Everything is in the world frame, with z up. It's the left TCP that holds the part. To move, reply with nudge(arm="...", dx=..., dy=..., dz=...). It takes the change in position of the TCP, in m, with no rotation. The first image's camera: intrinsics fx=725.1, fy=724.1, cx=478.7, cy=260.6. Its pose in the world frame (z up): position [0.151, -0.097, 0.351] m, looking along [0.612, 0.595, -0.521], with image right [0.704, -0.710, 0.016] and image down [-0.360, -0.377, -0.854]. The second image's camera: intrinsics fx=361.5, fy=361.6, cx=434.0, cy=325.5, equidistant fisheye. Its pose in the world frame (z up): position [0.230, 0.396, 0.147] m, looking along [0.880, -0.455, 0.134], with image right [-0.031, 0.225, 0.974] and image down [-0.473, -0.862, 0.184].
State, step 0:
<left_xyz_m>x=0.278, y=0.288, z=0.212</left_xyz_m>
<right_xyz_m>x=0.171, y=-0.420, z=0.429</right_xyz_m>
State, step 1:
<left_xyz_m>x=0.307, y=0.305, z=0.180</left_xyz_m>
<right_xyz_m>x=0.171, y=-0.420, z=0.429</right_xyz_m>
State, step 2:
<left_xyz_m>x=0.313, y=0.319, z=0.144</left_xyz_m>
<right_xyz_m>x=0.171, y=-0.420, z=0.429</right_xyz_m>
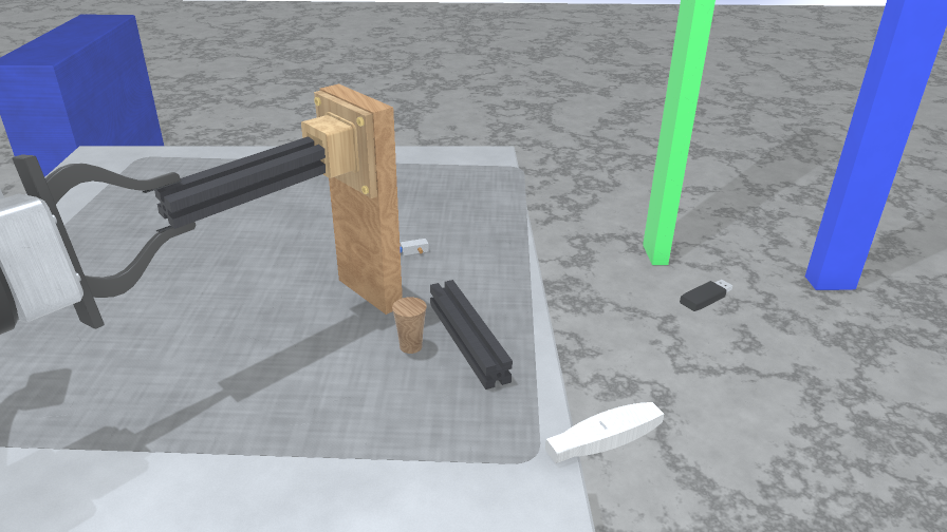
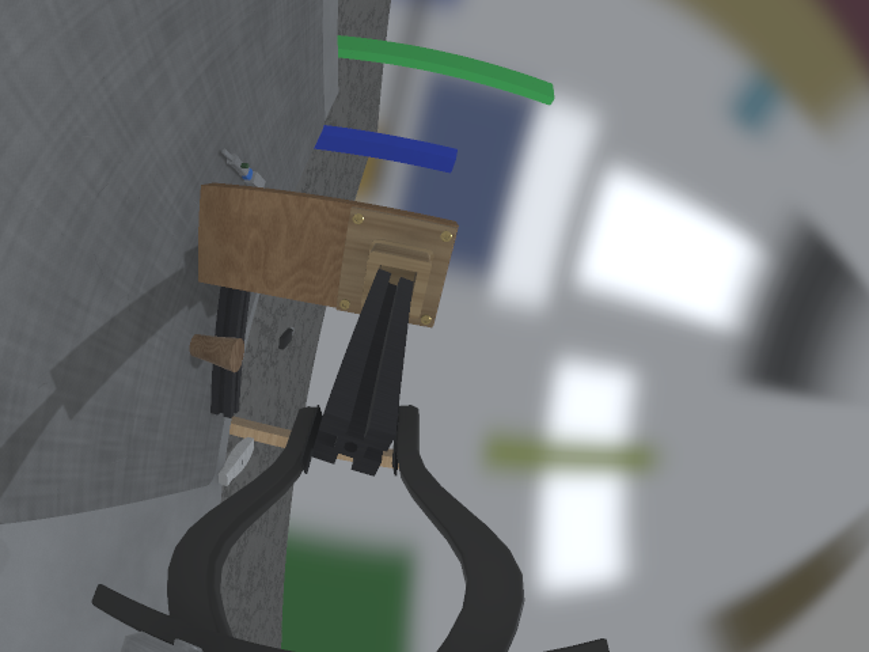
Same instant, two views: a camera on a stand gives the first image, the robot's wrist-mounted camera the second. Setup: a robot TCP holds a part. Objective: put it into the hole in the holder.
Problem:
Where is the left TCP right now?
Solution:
x=0.313, y=0.319, z=0.144
